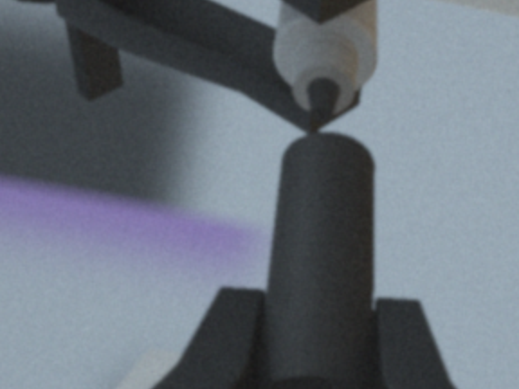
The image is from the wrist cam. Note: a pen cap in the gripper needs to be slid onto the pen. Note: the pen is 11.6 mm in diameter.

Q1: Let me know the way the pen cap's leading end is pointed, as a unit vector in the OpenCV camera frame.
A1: [0.01, -0.75, 0.66]
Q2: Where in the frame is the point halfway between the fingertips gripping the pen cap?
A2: (317, 338)
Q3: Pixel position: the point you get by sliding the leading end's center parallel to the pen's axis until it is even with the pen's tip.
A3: (331, 119)
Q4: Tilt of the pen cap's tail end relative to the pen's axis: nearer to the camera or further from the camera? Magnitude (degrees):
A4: 0°
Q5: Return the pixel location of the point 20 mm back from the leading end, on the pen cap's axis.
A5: (322, 264)
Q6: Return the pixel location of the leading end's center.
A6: (328, 165)
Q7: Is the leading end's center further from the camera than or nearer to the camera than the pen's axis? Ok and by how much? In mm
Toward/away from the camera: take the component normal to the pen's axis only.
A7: 1 mm further
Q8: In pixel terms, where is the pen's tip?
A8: (321, 114)
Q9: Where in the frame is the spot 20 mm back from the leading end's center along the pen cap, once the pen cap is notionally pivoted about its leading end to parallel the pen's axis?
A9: (322, 264)
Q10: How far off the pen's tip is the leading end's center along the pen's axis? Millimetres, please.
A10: 11 mm
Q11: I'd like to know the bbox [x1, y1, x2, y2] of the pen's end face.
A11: [311, 105, 332, 122]
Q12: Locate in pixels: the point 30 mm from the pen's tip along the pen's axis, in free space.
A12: (312, 254)
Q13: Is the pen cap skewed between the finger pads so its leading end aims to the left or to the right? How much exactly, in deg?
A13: 0°
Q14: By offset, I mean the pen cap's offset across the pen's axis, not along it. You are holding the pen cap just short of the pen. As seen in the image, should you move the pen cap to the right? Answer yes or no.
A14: No
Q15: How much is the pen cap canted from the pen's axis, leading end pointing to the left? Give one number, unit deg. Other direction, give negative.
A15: 0
